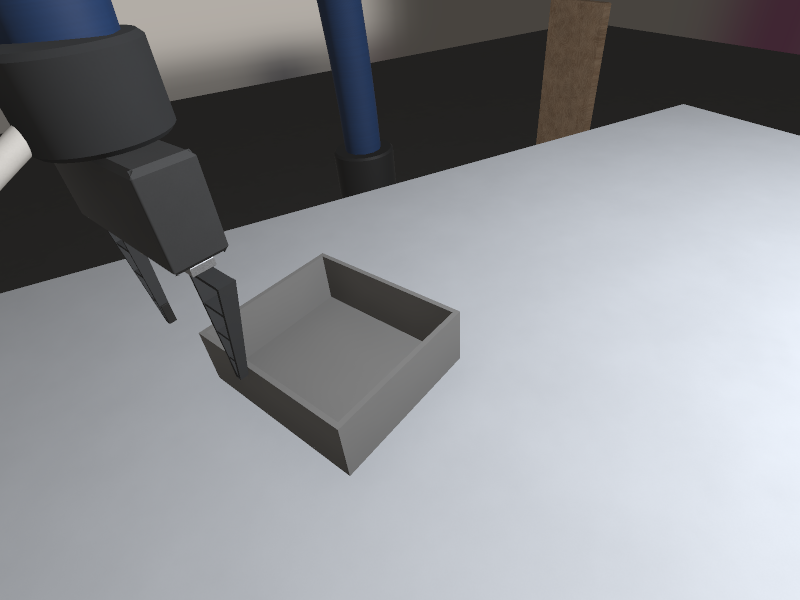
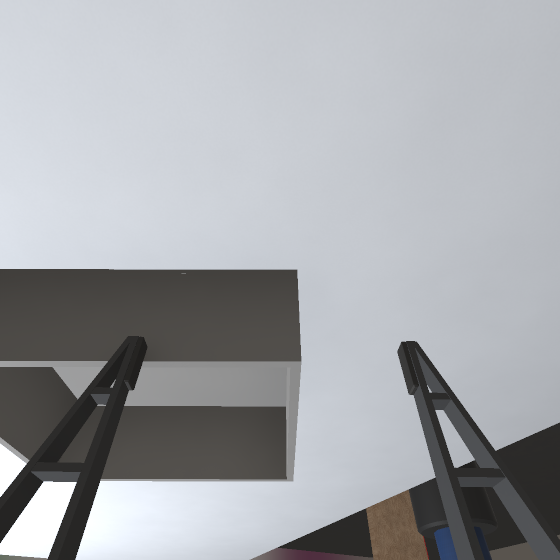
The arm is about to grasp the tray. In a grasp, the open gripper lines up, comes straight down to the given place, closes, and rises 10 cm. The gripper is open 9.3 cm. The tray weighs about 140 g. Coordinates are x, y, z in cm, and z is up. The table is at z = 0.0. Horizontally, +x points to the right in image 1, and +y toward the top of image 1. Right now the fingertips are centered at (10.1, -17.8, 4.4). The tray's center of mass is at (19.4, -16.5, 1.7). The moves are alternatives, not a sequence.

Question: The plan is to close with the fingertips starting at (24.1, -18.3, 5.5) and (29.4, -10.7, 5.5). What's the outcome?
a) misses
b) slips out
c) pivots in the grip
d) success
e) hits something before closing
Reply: a

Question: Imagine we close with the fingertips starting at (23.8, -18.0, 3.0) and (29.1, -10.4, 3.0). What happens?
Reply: It's held firmly, and lifts cleanly.

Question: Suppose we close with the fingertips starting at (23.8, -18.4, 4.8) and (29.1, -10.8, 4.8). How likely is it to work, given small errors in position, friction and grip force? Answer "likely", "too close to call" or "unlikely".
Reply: too close to call

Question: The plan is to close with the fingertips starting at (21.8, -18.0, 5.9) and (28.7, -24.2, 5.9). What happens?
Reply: The fingers miss it, and close on air.

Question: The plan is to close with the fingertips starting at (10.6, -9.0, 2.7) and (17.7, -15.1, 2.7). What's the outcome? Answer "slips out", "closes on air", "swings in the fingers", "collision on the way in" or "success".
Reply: success

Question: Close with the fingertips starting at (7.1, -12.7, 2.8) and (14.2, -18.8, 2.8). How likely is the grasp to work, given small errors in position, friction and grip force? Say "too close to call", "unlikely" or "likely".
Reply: likely

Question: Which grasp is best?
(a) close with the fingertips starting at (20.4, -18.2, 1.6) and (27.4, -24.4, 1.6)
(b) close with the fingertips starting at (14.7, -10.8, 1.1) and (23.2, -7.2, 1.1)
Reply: (a)

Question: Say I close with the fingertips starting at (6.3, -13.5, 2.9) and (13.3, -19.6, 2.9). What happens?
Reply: A finger hits the tray on the way in.
